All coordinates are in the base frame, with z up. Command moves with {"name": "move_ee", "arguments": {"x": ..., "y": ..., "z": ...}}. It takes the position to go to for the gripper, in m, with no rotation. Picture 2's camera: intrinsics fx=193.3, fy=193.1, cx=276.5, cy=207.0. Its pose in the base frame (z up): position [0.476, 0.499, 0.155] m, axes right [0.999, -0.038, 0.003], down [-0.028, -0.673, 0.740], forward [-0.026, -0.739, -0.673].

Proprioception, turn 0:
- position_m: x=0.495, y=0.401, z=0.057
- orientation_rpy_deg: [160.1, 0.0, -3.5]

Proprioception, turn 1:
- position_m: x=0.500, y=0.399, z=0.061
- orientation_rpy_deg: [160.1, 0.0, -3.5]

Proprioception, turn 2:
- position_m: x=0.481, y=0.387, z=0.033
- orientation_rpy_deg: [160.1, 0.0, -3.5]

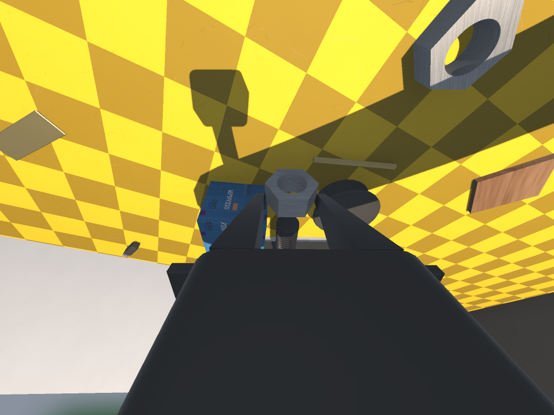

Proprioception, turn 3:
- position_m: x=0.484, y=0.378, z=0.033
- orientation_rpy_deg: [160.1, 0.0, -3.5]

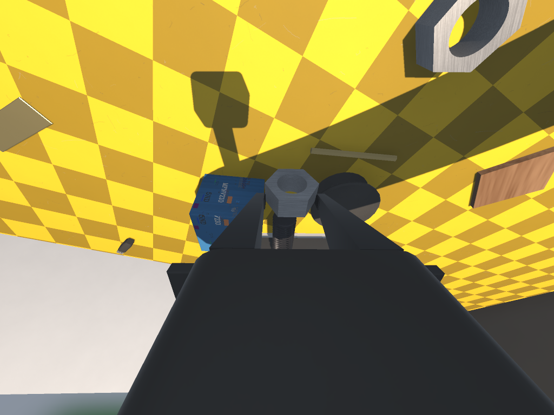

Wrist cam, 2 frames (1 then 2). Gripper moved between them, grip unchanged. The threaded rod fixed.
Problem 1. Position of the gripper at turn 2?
x=0.481, y=0.387, z=0.033

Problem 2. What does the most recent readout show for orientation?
[160.1, 0.0, -3.5]
